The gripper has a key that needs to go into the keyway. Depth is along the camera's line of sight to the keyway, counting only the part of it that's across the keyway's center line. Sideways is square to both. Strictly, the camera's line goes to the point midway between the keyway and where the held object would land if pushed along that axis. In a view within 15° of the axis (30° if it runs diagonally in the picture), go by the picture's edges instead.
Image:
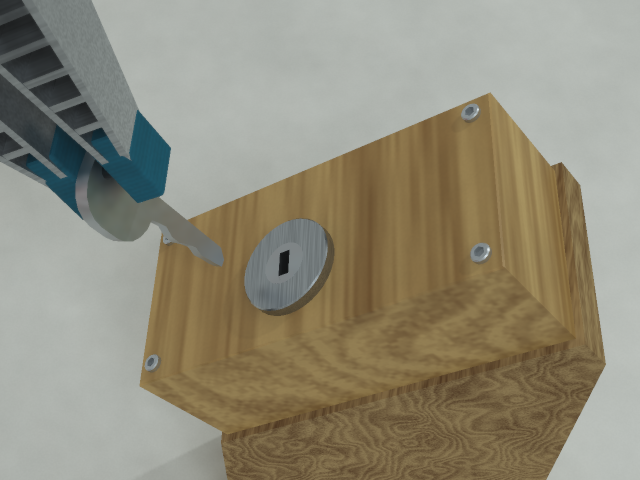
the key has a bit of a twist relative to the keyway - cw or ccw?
cw
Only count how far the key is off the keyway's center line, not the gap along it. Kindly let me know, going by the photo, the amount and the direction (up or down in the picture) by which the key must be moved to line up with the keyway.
Up, 10.6 mm
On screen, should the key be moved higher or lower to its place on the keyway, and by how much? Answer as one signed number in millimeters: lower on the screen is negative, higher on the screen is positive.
+10.6 mm
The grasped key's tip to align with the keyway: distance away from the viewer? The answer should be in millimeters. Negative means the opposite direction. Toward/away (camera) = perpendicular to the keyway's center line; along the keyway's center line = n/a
-11.1
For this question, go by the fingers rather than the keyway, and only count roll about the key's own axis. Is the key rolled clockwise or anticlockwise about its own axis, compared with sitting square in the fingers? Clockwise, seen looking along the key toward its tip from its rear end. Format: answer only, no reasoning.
clockwise
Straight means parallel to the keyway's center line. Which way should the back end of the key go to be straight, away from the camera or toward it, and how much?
Away from the camera, 11.6 degrees.
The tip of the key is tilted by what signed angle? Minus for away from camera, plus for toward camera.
-11.6°
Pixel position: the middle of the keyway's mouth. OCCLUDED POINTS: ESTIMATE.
(284, 262)
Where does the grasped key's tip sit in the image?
(219, 263)
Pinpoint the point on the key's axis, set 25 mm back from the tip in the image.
(169, 223)
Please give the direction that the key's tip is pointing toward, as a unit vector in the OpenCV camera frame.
[0.44, 0.42, 0.79]
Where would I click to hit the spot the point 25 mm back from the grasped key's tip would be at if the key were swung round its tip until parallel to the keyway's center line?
(157, 218)
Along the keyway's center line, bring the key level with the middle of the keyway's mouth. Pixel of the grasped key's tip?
(240, 278)
